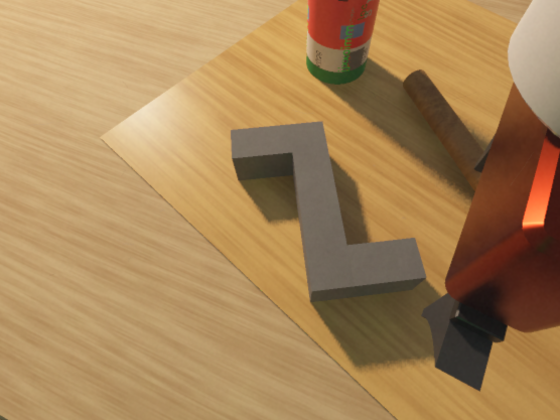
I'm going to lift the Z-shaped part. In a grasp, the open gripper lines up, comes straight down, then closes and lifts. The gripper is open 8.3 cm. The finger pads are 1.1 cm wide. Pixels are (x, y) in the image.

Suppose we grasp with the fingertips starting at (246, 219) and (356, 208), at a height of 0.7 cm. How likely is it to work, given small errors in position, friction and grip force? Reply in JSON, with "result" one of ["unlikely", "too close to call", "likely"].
{"result": "likely"}
